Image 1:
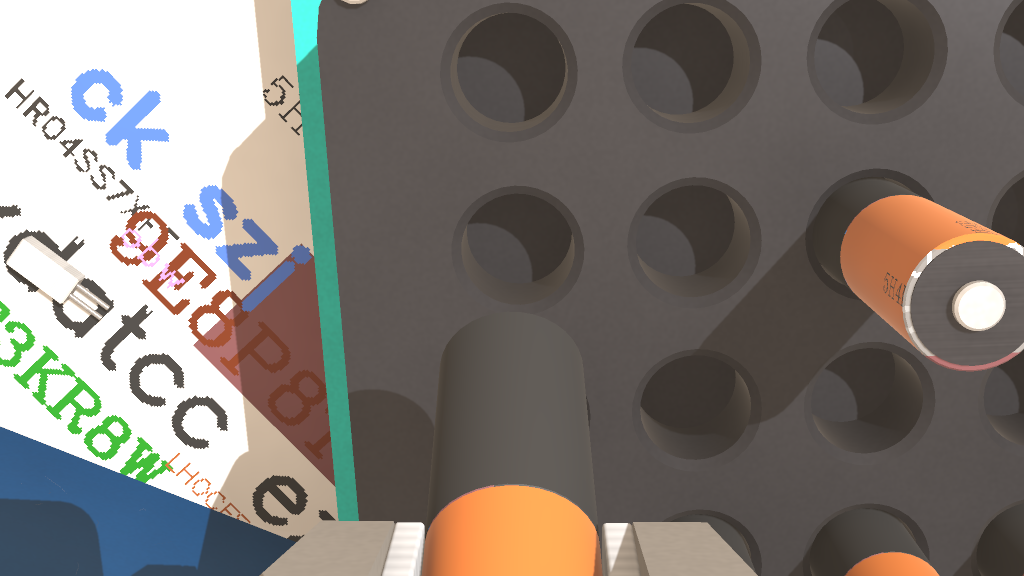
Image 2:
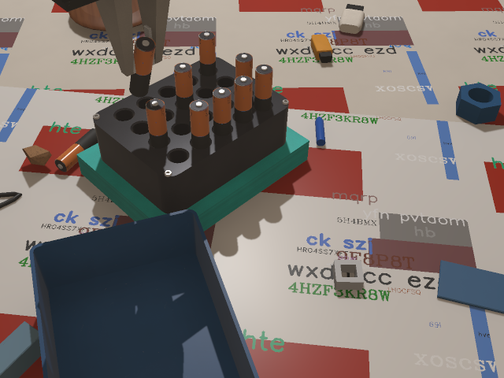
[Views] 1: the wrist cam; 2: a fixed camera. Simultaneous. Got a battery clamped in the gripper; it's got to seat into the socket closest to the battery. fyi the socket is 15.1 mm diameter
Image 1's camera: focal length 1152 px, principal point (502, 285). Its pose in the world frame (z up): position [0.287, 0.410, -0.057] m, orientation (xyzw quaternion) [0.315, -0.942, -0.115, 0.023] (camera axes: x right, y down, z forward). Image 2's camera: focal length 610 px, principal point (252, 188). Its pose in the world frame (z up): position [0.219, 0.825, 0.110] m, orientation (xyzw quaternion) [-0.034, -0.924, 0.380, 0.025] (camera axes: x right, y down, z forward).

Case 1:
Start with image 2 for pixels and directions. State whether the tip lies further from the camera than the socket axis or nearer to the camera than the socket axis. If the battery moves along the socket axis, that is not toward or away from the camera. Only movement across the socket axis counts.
nearer
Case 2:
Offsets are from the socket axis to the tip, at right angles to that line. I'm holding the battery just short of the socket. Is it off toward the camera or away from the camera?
It's off toward the camera.
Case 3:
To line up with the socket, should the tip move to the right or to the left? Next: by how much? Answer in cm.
left, 0.20 cm
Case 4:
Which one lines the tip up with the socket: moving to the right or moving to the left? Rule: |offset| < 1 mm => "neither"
left
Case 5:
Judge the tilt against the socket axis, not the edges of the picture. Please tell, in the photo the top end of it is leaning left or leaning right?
right
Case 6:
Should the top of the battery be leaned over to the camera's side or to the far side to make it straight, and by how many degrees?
To the far side, 16 degrees.
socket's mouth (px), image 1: (517, 251)
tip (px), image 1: (511, 369)
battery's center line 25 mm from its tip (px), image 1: (512, 550)
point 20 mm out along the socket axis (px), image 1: (514, 286)
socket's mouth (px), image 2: (141, 127)
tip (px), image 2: (138, 90)
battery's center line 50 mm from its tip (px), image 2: (145, 43)
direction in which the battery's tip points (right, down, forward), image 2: [-0.25, 0.51, 0.83]
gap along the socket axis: 3.90 cm
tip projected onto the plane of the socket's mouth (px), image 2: (144, 129)
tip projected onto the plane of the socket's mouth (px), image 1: (517, 280)
